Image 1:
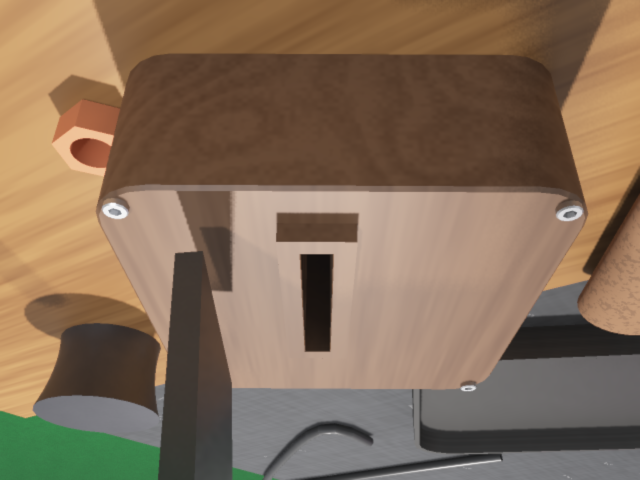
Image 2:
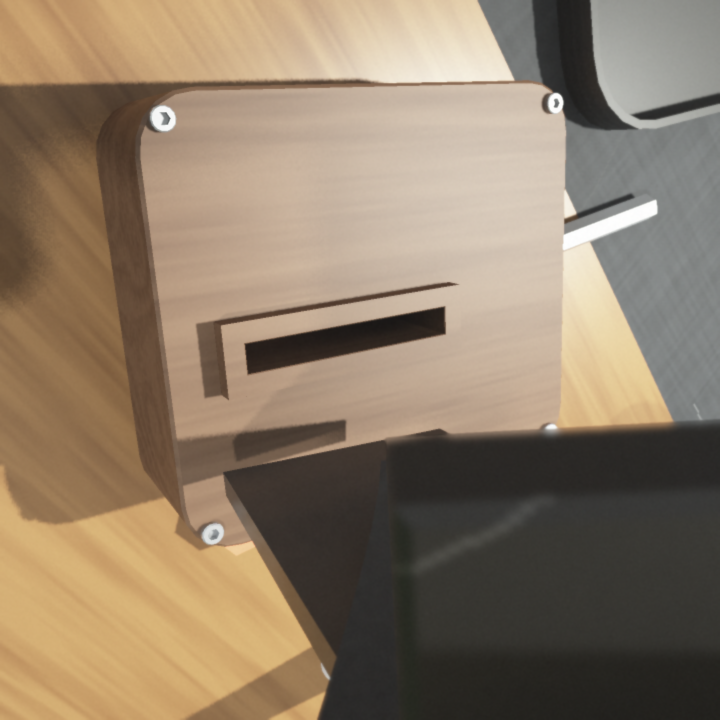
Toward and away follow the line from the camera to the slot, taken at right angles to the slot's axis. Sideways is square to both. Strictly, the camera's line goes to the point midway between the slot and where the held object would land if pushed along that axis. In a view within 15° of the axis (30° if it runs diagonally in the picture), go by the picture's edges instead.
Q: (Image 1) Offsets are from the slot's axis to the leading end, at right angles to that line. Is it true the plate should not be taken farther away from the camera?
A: No
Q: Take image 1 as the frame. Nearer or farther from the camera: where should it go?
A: farther
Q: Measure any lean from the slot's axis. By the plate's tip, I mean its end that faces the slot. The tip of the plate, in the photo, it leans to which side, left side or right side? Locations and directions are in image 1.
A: left
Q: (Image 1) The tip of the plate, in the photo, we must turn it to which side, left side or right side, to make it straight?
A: right
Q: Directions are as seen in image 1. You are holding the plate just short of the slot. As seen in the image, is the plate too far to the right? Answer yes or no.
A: No
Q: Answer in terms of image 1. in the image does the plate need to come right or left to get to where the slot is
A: right
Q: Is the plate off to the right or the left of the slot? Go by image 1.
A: It's off to the left.
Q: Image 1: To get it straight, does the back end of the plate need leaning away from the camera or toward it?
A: Away from the camera
